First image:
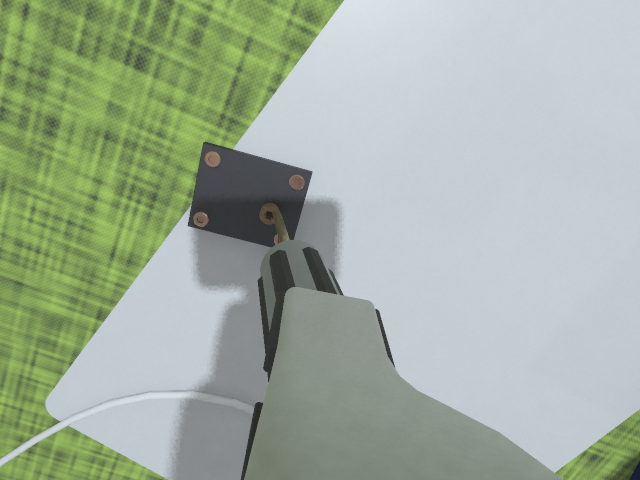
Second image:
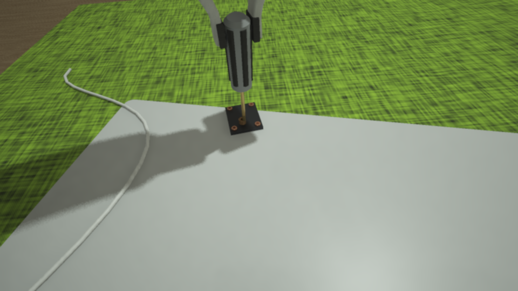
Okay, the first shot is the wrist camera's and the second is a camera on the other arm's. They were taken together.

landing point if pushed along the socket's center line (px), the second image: (244, 120)
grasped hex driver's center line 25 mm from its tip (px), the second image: (243, 105)
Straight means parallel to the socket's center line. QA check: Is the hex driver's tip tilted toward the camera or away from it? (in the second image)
The tip is tilted 10° away from the camera.
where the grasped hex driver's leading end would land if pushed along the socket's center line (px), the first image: (276, 213)
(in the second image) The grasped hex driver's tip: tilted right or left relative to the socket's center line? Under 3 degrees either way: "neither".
neither
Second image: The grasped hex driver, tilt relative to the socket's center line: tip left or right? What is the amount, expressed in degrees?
2 degrees left
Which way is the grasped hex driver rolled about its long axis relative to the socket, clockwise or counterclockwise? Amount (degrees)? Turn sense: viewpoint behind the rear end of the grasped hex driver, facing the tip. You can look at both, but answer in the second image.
Can't tell exactly from this view: probably between 14 degrees clockwise and 14 degrees counterclockwise. I'd look again from closer, or from another side.
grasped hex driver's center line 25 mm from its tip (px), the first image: (282, 234)
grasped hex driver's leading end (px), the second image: (244, 120)
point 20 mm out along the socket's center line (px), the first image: (264, 230)
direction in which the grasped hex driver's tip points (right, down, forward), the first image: [-0.18, -0.37, 0.91]
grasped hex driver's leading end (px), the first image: (276, 213)
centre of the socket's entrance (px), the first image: (268, 215)
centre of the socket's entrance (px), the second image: (242, 119)
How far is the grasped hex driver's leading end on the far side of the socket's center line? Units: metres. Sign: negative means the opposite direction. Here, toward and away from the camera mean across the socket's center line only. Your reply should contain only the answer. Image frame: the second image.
-0.0029
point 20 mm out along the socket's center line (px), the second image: (240, 105)
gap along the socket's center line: 0.0004 m
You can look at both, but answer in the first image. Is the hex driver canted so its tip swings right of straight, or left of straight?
Left
